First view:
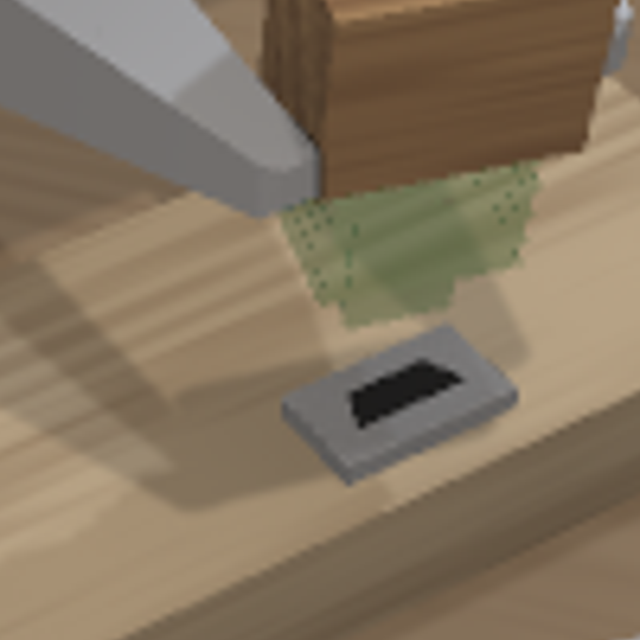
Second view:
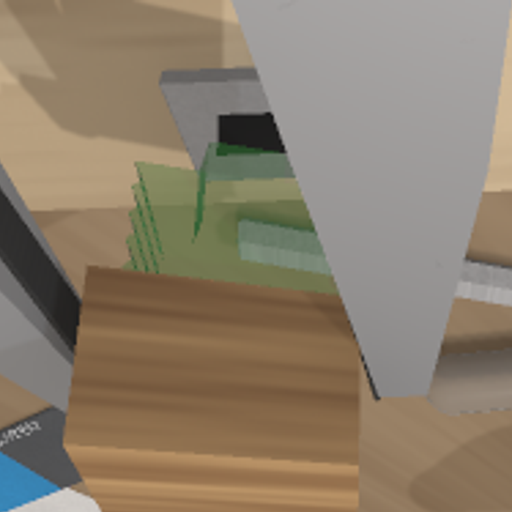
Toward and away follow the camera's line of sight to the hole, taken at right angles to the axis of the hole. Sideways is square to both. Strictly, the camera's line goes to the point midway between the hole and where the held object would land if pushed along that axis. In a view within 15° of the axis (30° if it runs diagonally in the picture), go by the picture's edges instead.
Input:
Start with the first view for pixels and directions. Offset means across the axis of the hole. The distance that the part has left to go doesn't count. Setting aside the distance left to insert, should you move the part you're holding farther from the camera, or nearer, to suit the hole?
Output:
Nearer
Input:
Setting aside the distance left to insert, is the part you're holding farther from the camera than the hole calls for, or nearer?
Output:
Farther
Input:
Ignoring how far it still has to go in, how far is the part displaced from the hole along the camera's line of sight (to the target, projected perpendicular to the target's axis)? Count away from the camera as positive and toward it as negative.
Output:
+2.6 mm
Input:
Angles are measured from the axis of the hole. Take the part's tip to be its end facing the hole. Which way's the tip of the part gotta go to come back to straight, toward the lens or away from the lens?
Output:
Toward
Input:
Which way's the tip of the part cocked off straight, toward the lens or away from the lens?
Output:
Away
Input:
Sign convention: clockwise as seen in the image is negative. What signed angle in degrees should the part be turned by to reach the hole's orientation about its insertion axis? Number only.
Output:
13.9
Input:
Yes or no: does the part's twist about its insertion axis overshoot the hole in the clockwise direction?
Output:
Yes
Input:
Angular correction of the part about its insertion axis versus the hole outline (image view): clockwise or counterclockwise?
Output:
counterclockwise
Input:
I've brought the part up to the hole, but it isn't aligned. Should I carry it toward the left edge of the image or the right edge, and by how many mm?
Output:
The right edge, 1.7 mm
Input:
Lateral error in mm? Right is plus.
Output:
-1.7 mm
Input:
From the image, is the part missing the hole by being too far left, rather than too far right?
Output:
Yes
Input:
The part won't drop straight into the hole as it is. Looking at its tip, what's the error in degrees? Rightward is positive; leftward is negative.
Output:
-4.9°
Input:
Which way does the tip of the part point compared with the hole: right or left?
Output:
Left
